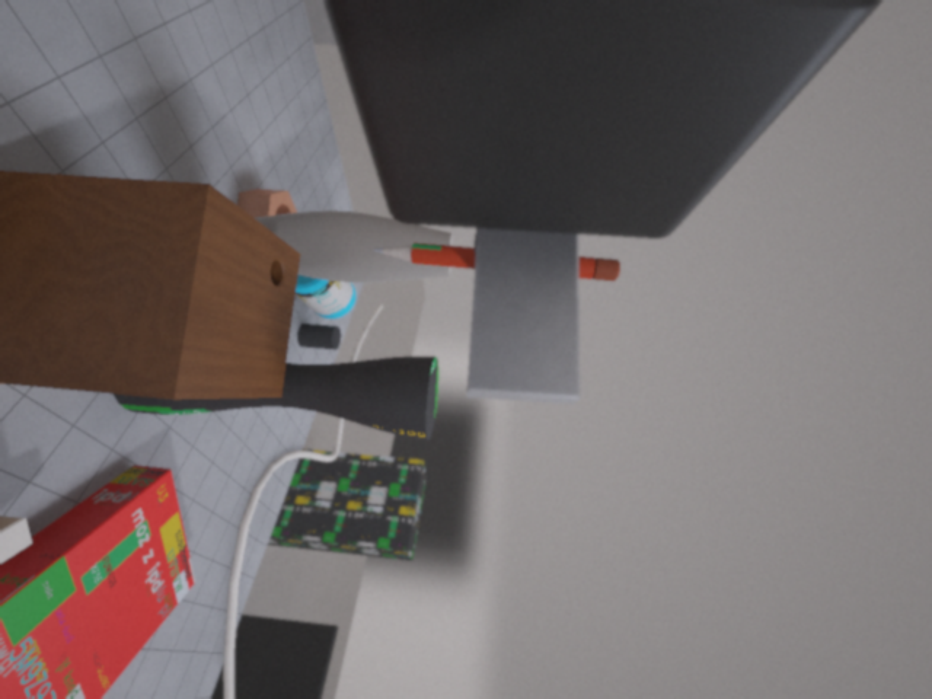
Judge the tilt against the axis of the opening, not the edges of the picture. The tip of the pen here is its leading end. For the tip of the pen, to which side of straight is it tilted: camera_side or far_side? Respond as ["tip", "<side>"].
["tip", "far_side"]
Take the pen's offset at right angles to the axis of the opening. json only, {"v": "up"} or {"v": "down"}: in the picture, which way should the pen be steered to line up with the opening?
{"v": "down"}
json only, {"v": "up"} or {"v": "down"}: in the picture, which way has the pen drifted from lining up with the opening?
{"v": "up"}
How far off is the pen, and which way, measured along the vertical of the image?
11.4 mm toward the top
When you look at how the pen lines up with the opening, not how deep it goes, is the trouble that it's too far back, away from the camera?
Yes
